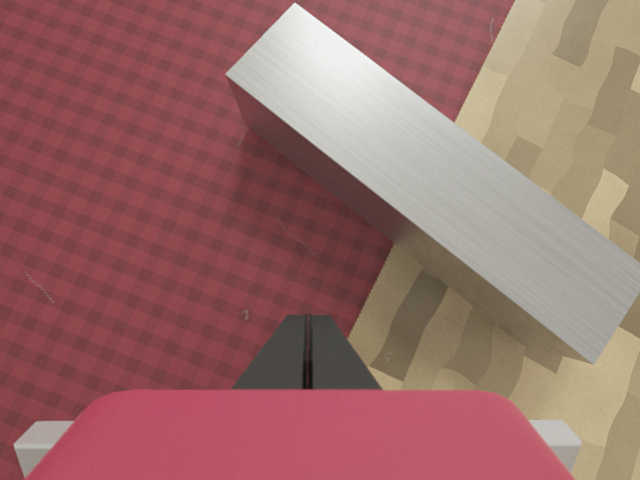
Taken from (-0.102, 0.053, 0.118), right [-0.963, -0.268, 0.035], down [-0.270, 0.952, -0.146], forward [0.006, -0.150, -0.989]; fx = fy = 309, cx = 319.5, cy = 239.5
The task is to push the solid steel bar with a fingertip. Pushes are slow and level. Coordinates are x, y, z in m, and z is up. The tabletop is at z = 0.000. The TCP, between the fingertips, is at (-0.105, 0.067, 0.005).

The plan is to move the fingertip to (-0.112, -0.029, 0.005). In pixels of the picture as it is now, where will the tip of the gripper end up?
(389, 92)

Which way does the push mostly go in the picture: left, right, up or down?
up

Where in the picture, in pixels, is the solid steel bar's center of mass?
(416, 186)

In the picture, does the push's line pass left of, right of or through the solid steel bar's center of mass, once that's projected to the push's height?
Left of it

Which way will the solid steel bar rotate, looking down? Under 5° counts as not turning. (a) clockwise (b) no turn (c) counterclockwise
a
